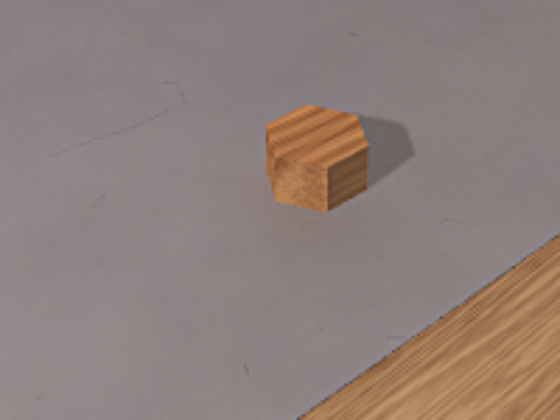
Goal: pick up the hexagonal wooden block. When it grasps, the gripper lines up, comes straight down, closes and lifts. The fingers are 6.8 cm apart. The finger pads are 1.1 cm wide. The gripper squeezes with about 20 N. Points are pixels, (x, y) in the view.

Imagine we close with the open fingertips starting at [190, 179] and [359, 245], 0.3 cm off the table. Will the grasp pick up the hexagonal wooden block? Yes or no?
No
